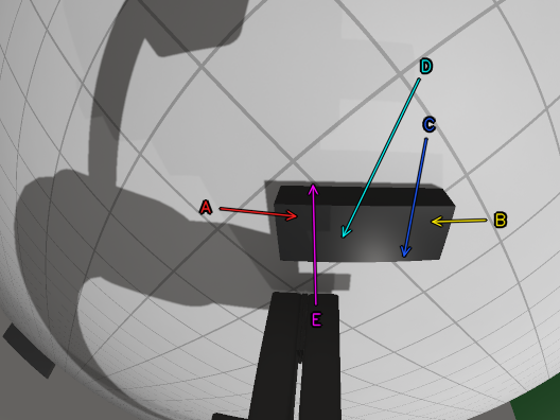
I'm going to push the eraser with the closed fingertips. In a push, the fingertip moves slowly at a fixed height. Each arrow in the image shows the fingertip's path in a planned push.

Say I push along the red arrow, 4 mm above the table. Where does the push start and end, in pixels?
From [220, 208] to [295, 216]

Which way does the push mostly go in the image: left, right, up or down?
right

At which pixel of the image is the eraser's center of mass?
[364, 225]

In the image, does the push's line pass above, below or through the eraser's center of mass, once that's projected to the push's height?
Through it

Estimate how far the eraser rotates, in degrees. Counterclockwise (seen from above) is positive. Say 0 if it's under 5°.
0
